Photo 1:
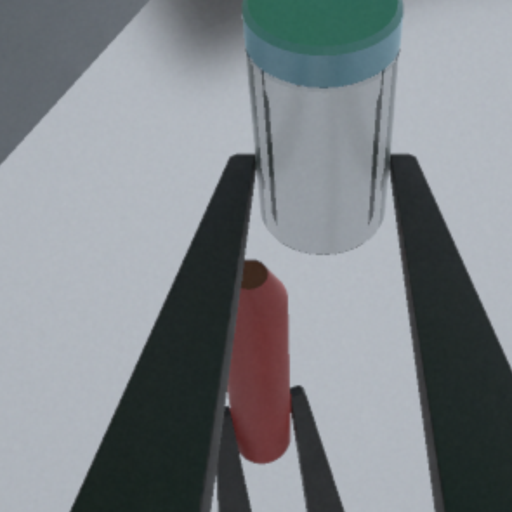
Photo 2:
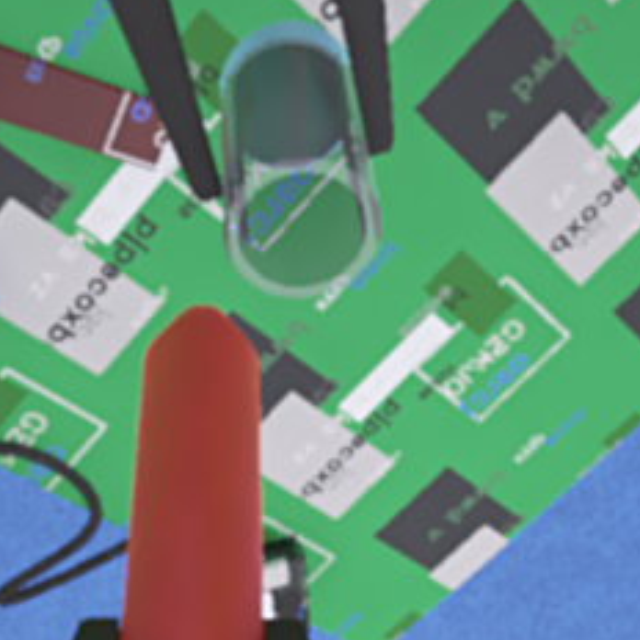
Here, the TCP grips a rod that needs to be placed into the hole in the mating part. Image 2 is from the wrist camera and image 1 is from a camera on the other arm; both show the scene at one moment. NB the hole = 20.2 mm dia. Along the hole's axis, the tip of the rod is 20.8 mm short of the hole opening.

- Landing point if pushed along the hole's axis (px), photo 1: x=242, y=212
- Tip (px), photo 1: x=249, y=274
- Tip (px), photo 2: x=202, y=327
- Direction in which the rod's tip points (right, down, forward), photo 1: [0.02, -0.70, -0.71]
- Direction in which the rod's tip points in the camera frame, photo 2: [0.01, -0.75, 0.67]
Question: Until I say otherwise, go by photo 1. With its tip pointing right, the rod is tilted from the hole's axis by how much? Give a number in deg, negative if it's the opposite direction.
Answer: 1.2
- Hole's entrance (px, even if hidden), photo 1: x=322, y=205
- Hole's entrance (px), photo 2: x=302, y=232
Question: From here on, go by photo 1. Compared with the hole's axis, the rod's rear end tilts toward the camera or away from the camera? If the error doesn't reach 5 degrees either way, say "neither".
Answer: neither
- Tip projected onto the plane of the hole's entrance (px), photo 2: x=202, y=248
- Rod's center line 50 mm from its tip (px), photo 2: x=194, y=577
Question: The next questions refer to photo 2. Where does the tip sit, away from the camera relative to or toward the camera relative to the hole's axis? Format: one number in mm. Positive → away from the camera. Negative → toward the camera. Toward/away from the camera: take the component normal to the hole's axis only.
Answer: 1.8
